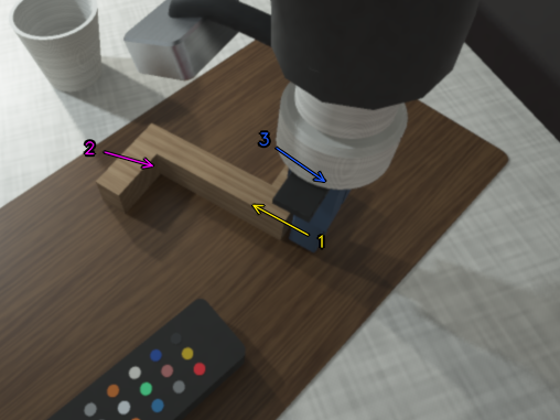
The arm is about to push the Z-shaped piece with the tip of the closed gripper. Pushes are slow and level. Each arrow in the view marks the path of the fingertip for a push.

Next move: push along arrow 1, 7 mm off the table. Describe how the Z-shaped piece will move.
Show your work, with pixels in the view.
The push goes from (308, 235) to (253, 205).
In the view, it goes mostly left.
The center of mass is at (213, 179).
The push's line passes through the center of mass.
Pushing left, through the center of mass, slides it with almost no turn.
Answer: It slides along with almost no turn.
